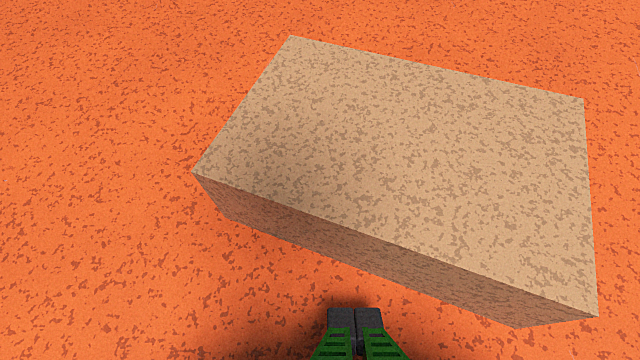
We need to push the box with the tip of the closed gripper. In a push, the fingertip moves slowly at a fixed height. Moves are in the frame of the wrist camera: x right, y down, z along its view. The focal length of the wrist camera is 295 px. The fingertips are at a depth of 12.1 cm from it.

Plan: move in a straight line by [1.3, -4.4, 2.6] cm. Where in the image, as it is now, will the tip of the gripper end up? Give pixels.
[372, 202]

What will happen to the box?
It slides along with almost no turn.

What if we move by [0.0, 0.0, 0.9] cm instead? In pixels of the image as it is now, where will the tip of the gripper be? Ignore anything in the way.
[350, 305]
